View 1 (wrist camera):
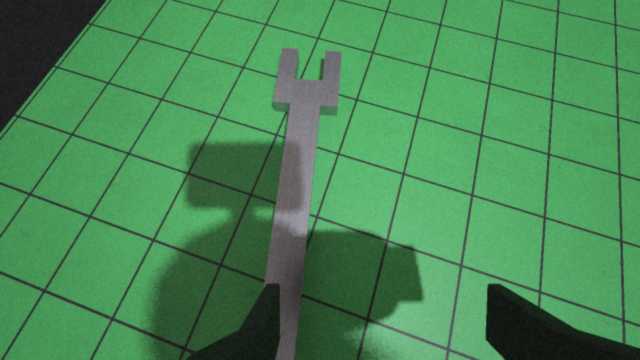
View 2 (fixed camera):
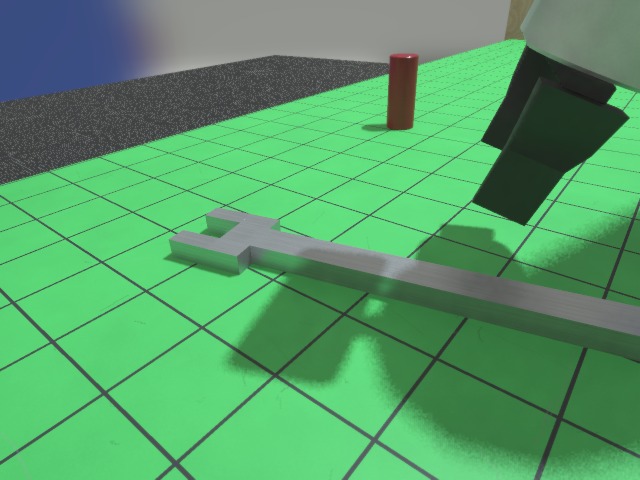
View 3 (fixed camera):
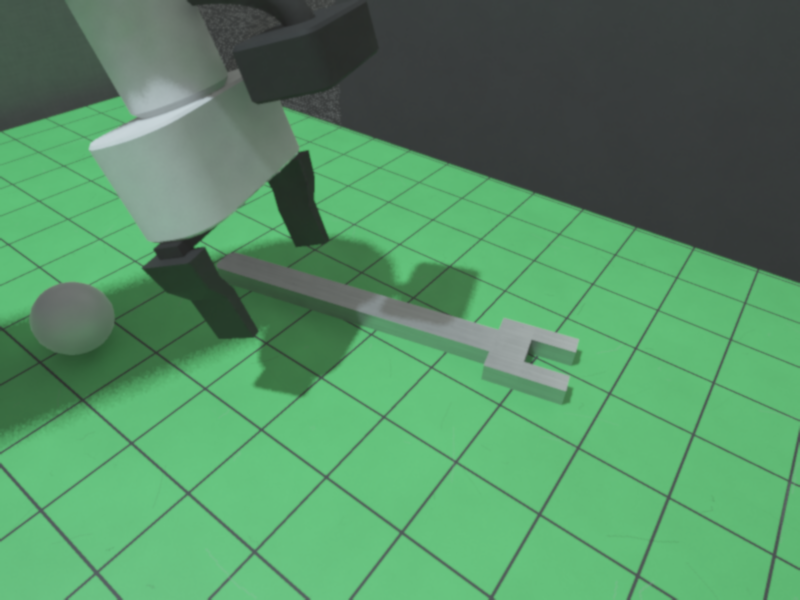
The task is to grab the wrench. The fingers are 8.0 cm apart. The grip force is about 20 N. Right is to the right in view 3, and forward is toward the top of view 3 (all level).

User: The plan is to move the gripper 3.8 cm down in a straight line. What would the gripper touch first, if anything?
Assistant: The wrench
